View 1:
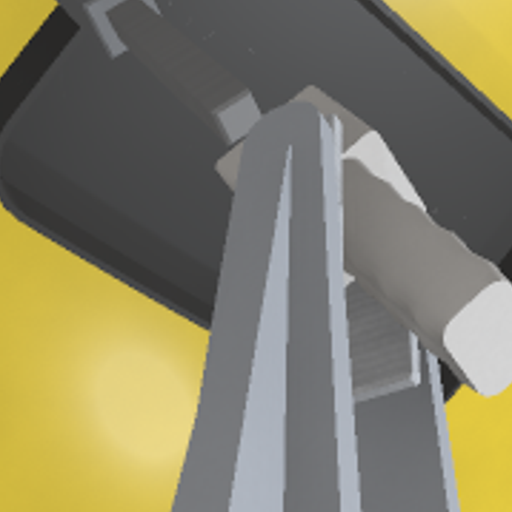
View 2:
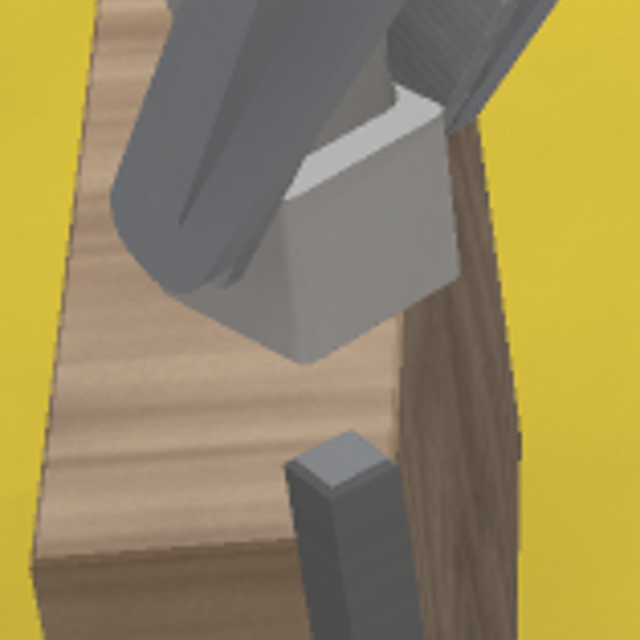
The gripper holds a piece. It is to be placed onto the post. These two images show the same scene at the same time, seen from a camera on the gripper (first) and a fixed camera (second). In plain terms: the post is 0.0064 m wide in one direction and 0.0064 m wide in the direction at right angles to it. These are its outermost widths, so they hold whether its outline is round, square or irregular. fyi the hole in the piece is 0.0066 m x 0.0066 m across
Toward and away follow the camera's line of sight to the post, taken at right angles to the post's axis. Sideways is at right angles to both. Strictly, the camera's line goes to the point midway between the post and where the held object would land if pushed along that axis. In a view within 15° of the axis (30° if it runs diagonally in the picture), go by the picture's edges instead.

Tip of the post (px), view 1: [239, 118]
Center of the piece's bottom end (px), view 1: [292, 164]
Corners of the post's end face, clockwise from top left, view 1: [217, 114], [248, 95], [261, 123], [231, 141]
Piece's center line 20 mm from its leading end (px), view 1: [373, 235]
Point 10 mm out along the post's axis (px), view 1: [270, 145]
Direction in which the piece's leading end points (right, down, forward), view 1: [-0.49, -0.30, 0.82]
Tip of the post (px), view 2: [340, 458]
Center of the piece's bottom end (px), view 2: [311, 284]
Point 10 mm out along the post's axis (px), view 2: [323, 354]
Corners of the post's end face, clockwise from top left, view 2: [293, 457], [348, 430], [386, 459], [331, 487]
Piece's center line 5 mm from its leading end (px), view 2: [305, 229]
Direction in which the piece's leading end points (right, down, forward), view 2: [-0.03, 0.81, 0.58]
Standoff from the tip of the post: 16.7 mm
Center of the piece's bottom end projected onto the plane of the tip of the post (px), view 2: [339, 458]
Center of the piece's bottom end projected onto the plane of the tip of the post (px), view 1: [239, 118]

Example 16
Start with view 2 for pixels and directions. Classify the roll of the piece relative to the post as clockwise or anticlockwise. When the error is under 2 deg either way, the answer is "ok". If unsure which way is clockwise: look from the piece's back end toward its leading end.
Anticlockwise

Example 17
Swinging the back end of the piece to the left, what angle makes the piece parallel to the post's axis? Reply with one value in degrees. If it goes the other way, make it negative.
2

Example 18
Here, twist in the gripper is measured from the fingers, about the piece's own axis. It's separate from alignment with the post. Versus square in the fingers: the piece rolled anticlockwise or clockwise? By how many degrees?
0 deg

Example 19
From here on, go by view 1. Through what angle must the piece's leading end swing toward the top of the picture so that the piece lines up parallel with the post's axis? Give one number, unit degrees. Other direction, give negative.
0

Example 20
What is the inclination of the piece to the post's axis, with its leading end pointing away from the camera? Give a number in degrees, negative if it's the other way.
-2

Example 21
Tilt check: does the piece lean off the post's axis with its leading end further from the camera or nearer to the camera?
Nearer
